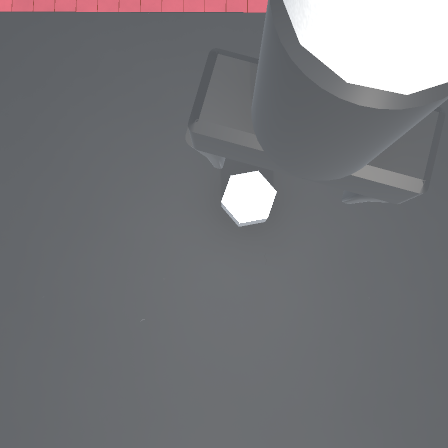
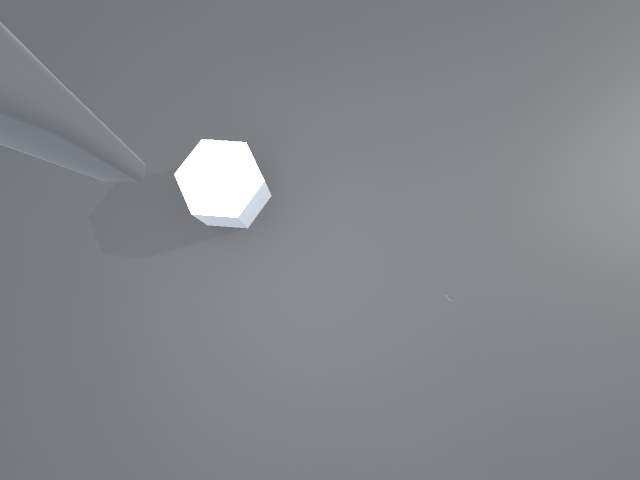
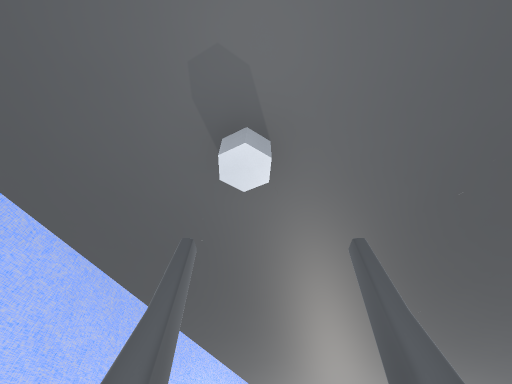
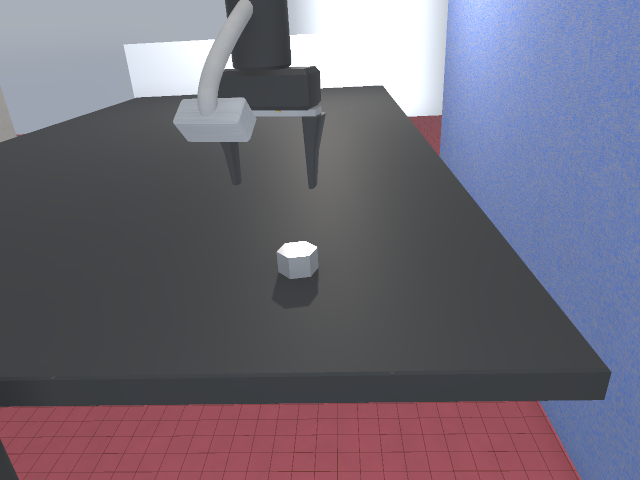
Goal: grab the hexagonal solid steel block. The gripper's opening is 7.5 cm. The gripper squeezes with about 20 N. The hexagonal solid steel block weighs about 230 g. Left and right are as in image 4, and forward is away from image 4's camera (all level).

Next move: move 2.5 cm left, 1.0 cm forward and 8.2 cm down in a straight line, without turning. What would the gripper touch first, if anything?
The hexagonal solid steel block
